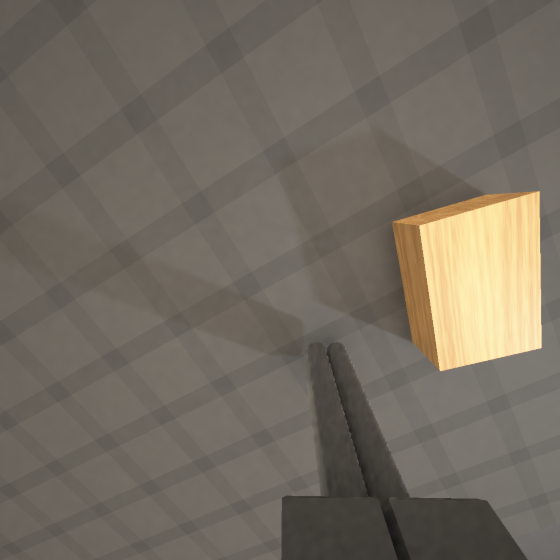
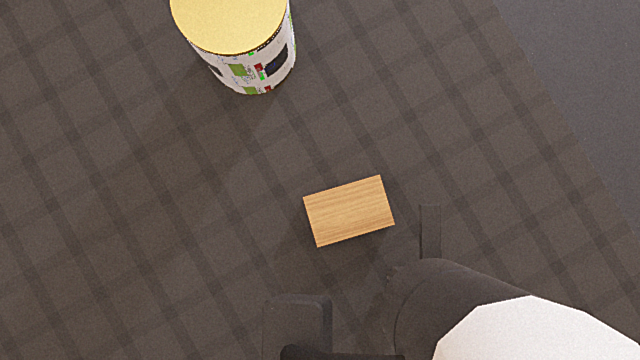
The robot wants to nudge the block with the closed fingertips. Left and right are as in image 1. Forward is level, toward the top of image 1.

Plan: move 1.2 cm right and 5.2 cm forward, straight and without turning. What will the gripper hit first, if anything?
Nothing

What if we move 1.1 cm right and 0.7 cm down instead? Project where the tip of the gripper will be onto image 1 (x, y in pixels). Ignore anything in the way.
(344, 354)

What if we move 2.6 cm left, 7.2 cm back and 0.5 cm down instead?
(274, 461)
